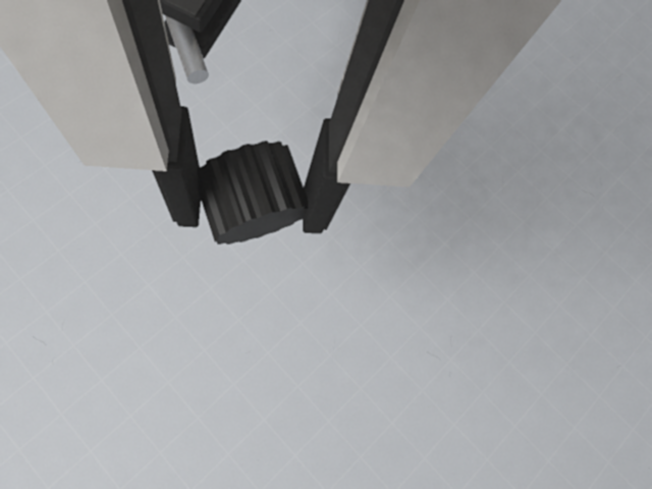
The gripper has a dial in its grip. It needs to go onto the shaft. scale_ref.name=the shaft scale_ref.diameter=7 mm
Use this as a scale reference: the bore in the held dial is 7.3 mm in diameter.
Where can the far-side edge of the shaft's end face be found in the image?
(200, 83)
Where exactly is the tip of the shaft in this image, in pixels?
(198, 77)
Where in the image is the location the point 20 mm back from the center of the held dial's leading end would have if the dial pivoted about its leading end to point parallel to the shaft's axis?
(264, 225)
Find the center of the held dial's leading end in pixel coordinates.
(242, 164)
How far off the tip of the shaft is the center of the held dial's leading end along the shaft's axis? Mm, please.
33.0 mm
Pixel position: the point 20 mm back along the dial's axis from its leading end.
(263, 226)
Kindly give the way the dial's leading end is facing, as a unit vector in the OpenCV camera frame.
[-0.33, -0.93, 0.14]
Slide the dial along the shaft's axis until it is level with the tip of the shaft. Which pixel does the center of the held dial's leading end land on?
(208, 70)
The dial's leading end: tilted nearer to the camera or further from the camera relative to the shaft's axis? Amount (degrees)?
nearer, 4°
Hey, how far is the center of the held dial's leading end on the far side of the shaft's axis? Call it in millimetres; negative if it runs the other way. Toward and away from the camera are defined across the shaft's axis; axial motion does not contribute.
-1.6
